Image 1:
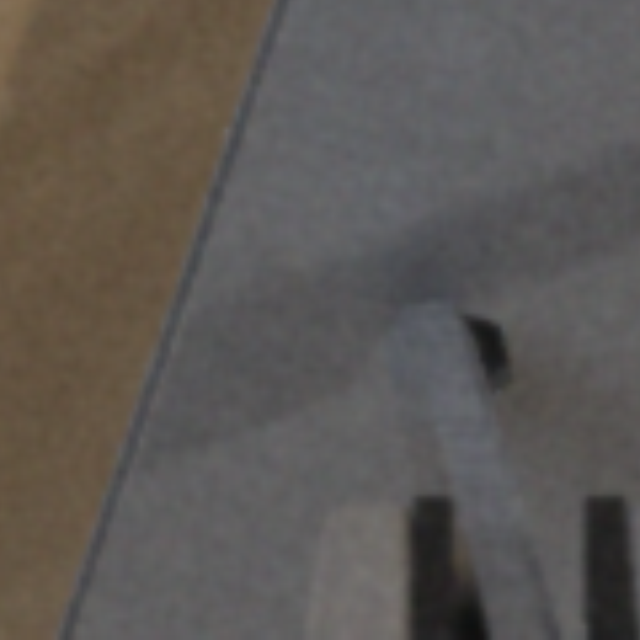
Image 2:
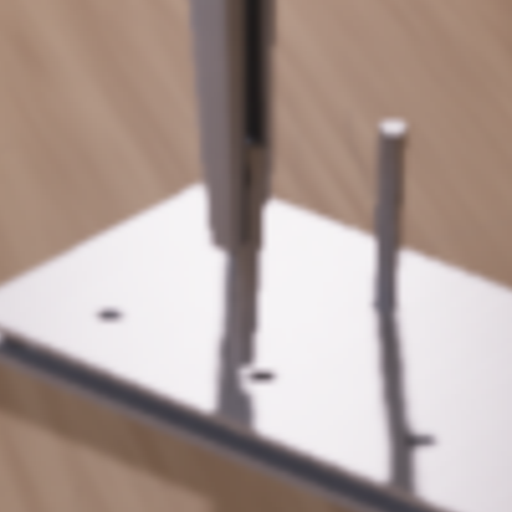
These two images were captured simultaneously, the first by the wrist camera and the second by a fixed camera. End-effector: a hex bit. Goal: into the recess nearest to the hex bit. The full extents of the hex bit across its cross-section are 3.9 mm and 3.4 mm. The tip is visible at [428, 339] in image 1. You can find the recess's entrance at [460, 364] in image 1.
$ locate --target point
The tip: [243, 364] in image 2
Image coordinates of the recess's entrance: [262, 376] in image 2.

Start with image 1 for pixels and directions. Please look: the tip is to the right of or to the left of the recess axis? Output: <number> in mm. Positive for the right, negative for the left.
-1.2
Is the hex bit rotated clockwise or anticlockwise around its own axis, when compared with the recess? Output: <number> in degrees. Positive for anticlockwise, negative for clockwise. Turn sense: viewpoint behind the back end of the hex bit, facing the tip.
19
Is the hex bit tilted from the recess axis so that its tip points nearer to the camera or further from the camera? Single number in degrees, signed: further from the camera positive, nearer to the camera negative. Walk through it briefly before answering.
Tip at [428, 339]
10 mm back along its center line: [462, 468]
If it were straight, that would be at [445, 465]
The difference has a component of 6.8 px further from the camera
At about 25.16 px/mm, that's 6.8 / 25.16 = 0.3 mm
Its back end leans asin(0.3 / 10) = 2° that way, so its tip points nearer to the camera
Answer: -2
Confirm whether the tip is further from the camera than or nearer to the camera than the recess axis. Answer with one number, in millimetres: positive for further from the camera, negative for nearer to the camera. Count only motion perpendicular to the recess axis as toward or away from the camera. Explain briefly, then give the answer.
Image 1: tip at [428, 339], recess at [460, 364]
Image 2: tip at [243, 364], recess at [262, 376]
Let g be the gap along the axis, d the offset away from image 1's camera, and s the offset to the right in image 1
s ≈ -1.2 mm
In image 1 it looks -1.2 mm out along the axis: 0.46 g + 0.89 d + 0.01 s = -1.2
In image 2 it looks 1.5 mm out along the axis: 0.88 g - 0.09 d + 0.47 s = 1.5
Solving: g = 2.1 mm, d = -2.4 mm
Answer: -2.4
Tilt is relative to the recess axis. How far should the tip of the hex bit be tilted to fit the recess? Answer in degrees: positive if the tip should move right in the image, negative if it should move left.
+4°
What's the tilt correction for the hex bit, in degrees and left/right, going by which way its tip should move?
4° right
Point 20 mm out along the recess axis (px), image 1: [503, 636]
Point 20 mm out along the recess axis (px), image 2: [265, 242]
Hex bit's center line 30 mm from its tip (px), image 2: [256, 154]
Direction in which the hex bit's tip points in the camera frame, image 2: [-0.10, 0.86, 0.50]
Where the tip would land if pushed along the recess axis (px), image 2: [243, 378]
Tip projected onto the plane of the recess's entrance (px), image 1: [424, 314]
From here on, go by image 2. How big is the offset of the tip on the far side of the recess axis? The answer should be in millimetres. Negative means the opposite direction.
-0.7
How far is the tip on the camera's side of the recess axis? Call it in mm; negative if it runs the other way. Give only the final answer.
0.7
